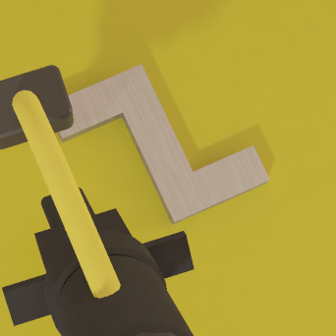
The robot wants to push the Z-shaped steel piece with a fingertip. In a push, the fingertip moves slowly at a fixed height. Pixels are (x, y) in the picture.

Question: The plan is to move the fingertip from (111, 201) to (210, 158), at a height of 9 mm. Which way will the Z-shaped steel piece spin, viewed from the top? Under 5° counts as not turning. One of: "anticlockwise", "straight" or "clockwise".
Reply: anticlockwise
